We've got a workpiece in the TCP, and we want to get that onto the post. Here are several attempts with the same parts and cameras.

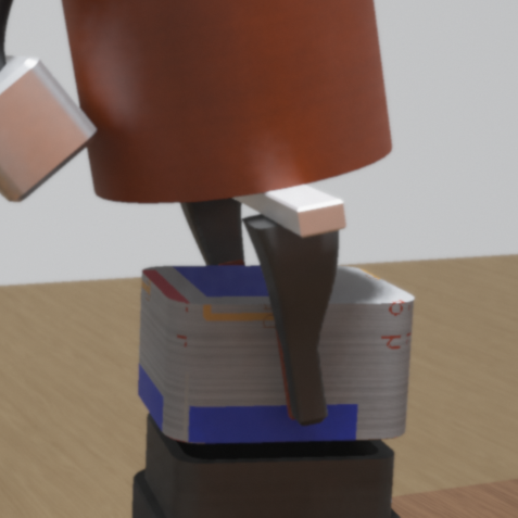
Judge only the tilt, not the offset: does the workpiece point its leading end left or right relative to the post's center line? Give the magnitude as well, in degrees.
0°
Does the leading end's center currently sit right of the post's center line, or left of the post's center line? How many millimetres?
0 mm
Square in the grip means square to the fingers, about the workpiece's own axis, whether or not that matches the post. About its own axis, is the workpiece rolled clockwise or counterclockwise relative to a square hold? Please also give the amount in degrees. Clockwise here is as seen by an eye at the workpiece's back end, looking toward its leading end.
0°
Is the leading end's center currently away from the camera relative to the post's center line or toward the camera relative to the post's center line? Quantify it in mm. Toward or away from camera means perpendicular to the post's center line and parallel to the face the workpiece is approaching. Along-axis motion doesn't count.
0 mm
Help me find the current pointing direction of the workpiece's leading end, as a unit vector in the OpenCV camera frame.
[-0.02, 0.99, 0.14]

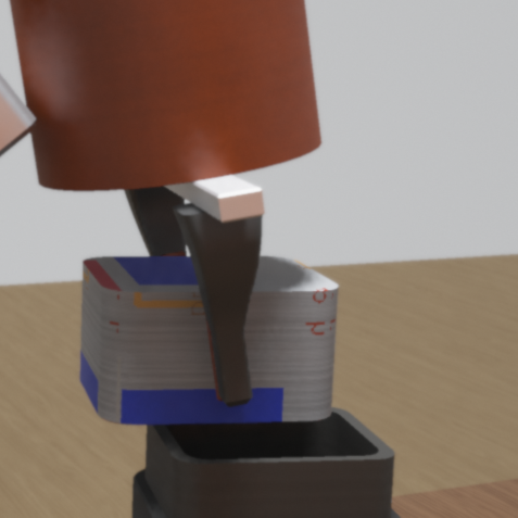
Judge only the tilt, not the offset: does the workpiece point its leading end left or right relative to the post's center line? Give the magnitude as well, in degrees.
0°
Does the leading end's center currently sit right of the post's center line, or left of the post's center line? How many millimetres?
Left, 17 mm
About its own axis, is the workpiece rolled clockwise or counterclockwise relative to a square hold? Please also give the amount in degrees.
0°
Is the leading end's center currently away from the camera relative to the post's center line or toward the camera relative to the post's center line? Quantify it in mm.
Away, 11 mm
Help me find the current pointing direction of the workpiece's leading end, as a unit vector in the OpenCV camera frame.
[-0.02, 0.99, 0.15]

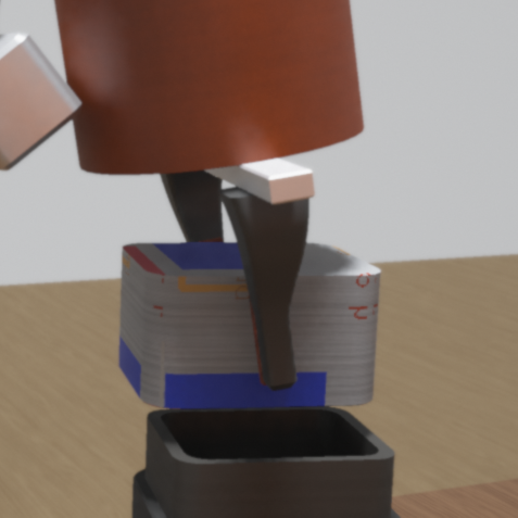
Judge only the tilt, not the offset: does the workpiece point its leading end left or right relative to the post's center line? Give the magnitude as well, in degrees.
0°
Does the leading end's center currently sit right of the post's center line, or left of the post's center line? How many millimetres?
Left, 7 mm
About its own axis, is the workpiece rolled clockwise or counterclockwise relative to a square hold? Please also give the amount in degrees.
0°
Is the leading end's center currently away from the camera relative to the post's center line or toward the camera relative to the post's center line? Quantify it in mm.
Away, 13 mm
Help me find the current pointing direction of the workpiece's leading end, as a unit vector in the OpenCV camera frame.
[-0.02, 0.99, 0.15]

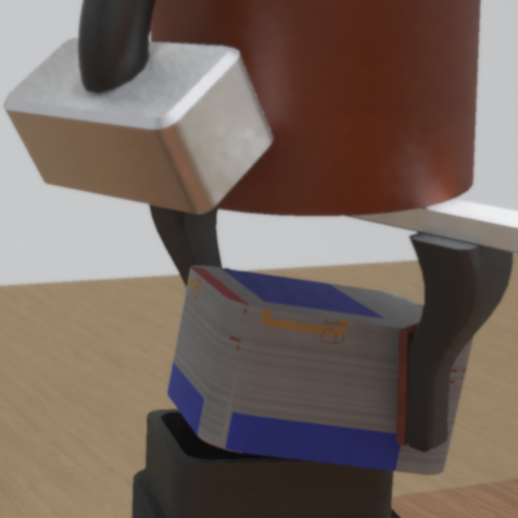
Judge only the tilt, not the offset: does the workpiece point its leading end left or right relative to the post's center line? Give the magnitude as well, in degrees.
Left, 8°
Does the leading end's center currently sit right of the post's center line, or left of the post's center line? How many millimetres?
Right, 8 mm
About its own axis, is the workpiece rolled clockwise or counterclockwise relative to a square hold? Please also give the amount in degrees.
Clockwise, 30°
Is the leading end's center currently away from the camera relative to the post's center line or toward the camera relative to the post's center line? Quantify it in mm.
Toward, 10 mm
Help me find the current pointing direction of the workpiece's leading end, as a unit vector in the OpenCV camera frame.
[-0.17, 0.98, 0.13]
